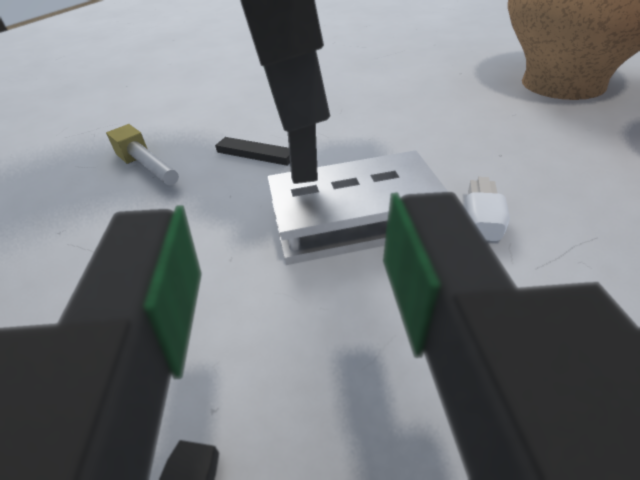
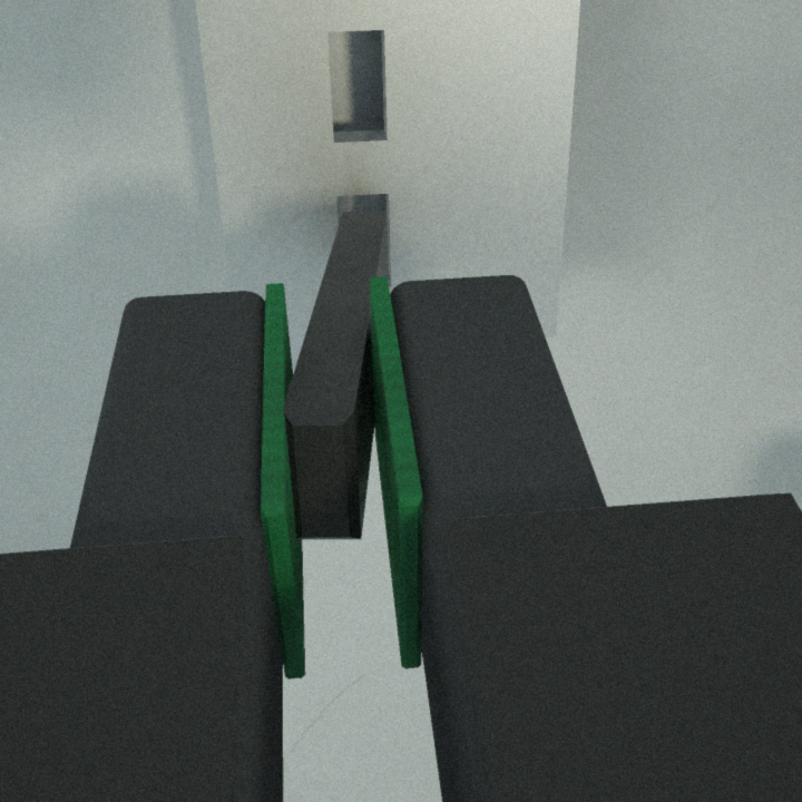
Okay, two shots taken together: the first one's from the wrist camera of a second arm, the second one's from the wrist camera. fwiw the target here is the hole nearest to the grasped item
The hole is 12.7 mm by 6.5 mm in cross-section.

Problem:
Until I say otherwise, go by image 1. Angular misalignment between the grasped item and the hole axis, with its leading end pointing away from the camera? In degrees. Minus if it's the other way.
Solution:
-7.6
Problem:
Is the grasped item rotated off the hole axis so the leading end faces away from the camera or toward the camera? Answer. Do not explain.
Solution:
toward
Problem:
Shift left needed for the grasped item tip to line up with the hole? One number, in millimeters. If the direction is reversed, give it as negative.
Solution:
0
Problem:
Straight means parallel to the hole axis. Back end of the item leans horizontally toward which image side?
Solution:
Right
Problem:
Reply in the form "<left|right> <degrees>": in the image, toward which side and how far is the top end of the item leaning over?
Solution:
right 2.6
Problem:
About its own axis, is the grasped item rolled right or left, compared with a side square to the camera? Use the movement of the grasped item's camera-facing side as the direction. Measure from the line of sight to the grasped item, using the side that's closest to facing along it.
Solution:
right
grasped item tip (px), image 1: [304, 181]
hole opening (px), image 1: [304, 190]
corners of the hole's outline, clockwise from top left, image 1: [290, 189], [316, 184], [319, 192], [292, 197]
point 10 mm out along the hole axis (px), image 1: [302, 172]
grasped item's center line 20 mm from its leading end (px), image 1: [302, 138]
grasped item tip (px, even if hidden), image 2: [367, 254]
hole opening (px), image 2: [364, 242]
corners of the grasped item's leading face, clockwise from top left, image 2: [350, 216], [380, 215], [383, 291], [354, 292]
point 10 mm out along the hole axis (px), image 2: [370, 273]
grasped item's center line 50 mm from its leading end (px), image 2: [325, 466]
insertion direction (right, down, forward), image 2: [-0.09, -0.51, 0.86]
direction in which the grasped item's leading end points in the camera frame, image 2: [0.03, -0.46, 0.89]
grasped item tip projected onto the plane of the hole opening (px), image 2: [364, 239]
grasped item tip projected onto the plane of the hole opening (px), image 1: [305, 190]
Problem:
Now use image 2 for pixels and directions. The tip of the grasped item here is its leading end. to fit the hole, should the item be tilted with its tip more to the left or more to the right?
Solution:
left
